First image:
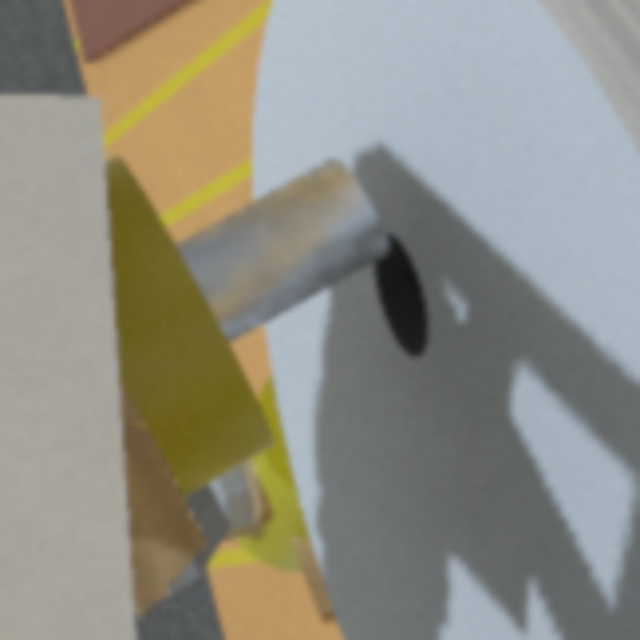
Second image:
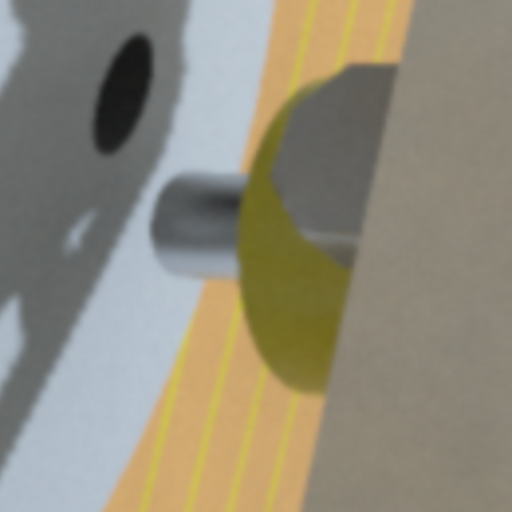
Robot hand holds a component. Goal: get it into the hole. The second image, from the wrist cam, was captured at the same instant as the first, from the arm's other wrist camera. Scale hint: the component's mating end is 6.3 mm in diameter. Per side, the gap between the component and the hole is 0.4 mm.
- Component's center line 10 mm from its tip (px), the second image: (316, 232)
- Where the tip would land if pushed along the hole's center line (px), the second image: (129, 207)
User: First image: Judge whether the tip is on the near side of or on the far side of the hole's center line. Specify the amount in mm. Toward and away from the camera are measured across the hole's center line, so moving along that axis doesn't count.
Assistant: Near side, 7 mm
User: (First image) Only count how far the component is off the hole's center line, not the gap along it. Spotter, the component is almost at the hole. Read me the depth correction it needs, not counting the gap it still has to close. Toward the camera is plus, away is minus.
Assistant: -7 mm
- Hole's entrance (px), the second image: (124, 94)
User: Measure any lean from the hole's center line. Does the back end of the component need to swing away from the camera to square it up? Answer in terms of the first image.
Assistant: No
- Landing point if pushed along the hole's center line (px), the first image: (418, 190)
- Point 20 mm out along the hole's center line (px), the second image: (435, 187)
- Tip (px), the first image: (362, 203)
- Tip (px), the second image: (181, 223)
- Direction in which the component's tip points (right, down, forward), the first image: [0.88, -0.46, 0.11]
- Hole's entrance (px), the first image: (400, 295)
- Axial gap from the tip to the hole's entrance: 4 mm
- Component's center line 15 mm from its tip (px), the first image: (131, 333)
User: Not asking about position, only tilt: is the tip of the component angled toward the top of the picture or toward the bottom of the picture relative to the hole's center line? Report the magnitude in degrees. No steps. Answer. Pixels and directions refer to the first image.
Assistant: Up, 15°
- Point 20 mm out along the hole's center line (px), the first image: (82, 372)
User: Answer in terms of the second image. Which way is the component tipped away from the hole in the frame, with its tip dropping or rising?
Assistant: dropping
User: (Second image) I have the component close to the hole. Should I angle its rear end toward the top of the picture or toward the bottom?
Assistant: Bottom
